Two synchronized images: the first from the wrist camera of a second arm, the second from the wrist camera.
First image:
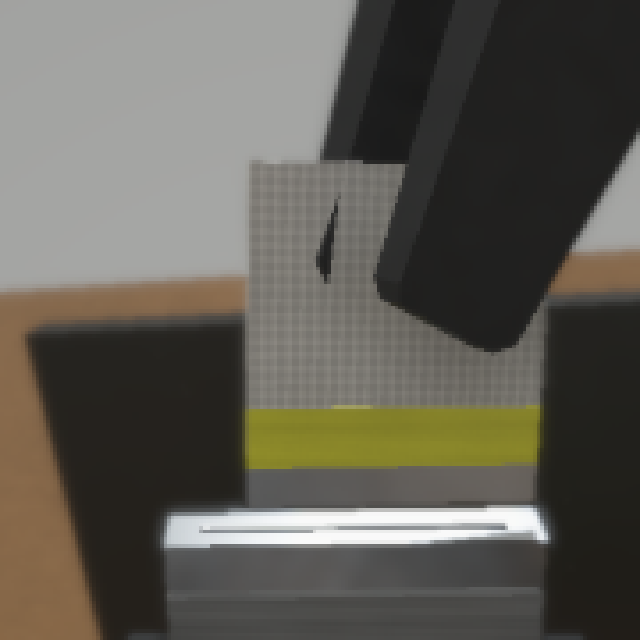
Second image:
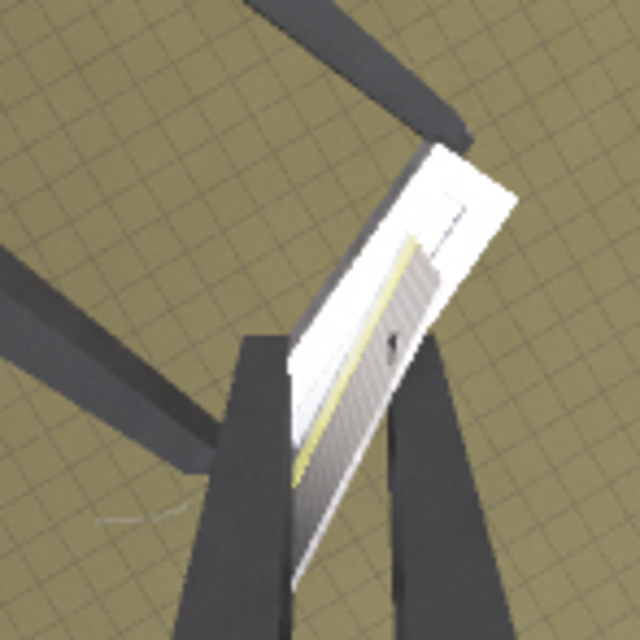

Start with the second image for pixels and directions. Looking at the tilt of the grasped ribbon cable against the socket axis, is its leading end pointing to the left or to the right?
Left
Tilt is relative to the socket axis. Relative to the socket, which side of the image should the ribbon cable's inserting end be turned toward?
Right
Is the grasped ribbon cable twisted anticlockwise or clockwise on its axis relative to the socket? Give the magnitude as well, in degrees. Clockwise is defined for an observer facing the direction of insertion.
9 degrees anticlockwise
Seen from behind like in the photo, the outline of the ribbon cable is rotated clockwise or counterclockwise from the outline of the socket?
counterclockwise
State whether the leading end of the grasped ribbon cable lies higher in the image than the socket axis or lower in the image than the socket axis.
Lower
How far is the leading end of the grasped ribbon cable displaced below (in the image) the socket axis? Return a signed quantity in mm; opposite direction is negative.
3.1
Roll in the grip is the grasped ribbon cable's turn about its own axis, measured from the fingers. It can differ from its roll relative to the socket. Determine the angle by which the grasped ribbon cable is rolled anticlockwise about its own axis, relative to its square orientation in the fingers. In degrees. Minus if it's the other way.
-27
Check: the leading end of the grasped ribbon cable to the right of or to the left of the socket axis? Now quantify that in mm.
2.3 mm left
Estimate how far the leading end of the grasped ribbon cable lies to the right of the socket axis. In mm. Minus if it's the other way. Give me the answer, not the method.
-2.3
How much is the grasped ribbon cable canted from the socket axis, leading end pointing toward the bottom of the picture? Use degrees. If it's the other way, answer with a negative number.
-3
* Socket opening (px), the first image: (354, 527)
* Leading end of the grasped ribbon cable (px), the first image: (392, 504)
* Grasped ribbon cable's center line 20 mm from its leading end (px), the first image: (399, 305)
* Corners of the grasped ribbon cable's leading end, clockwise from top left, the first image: (251, 506), (527, 500), (530, 502), (252, 508)
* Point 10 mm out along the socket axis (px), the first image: (354, 432)
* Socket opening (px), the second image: (364, 335)
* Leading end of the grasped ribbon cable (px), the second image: (340, 370)
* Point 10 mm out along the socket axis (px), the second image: (367, 347)
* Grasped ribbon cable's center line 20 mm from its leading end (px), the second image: (352, 414)
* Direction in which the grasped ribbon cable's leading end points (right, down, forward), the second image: [-0.06, -0.22, 0.97]
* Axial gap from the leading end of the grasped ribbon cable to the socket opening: 2.5 mm
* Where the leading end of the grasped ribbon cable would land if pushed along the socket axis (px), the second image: (340, 367)
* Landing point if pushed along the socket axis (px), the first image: (392, 527)
